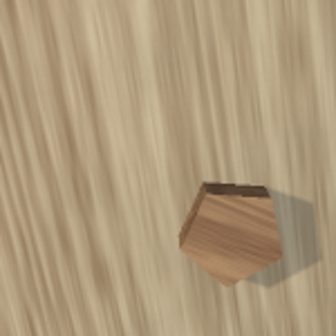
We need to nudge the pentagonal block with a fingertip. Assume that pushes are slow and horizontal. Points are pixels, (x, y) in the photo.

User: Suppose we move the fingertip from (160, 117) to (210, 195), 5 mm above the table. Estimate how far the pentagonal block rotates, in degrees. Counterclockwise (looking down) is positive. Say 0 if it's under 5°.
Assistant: 0
